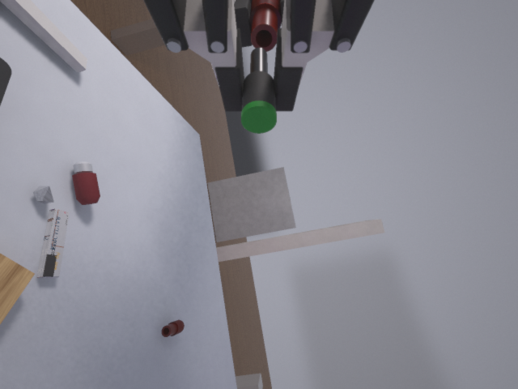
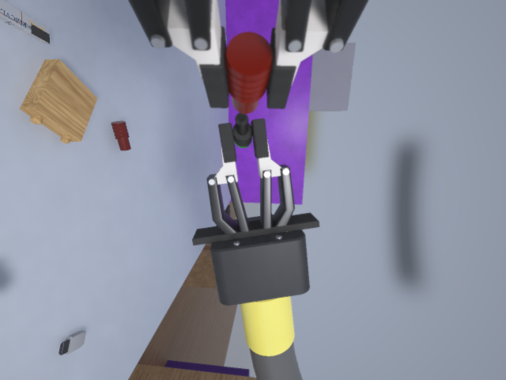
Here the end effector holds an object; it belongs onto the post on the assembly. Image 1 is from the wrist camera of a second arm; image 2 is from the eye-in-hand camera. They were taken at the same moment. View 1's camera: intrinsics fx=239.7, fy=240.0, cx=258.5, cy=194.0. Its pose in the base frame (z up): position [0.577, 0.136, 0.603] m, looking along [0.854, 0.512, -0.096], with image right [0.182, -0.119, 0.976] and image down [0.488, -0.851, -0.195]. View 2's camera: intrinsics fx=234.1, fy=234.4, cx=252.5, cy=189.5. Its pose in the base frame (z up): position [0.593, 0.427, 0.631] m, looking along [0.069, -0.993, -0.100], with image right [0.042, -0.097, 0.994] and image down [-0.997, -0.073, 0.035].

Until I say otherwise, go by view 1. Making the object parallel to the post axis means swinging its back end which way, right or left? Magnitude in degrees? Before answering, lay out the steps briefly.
Leading end at (263, 38)
30 mm back along its center line: (265, 14)
If it were straight, that would be at (263, 14)
The difference has a component of 2.2 px right
At about 1.49 px/mm, that's 2.2 / 1.49 = 1.5 mm
Its back end leans asin(1.5 / 30) = 3° that way, so its leading end points left
Answer: left, 3°
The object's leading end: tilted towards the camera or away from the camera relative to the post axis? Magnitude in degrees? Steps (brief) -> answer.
Leading end at (263, 38)
30 mm back along its center line: (265, 14)
If it were straight, that would be at (263, 14)
The difference has a component of 0.2 px towards the camera
At about 1.71 px/mm, that's 0.2 / 1.71 = 0.1 mm
Its back end leans asin(0.1 / 30) = 0° that way
Answer: 0°
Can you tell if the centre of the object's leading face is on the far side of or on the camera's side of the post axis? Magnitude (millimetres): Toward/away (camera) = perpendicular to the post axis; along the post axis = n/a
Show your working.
View 1: leading end at (263, 38), post at (258, 54)
View 2: leading end at (245, 100), post at (241, 117)
Let g be the gap along the axis, d the offset away from view 1's camera, and s the offset to the right in view 1
s ≈ 3.0 mm
In view 1 it looks 8.1 mm out along the axis: 0.5 g - 0.87 d + 0.02 s = 8.1
In view 2 it looks 9.6 mm out along the axis: 0.36 g + 0.93 d + 0.05 s = 9.6
Solving: g = 20.2 mm, d = 2.4 mm
Answer: far side, 2.4 mm
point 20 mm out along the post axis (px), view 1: (258, 35)
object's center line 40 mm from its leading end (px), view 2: (249, 59)
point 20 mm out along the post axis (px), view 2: (240, 105)
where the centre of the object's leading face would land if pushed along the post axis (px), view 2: (245, 114)
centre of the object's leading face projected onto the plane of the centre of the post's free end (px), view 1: (264, 58)
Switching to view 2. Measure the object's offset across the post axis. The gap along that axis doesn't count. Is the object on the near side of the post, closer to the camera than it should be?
No
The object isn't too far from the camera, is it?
Yes, it is.
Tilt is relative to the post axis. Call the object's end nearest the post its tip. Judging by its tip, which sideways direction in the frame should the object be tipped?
Right
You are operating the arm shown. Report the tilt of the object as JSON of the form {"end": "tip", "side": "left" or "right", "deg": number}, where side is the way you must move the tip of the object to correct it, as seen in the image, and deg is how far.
{"end": "tip", "side": "right", "deg": 3}
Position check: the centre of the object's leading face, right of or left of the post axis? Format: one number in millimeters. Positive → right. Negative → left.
2.8
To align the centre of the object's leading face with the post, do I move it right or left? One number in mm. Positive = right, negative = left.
-2.8
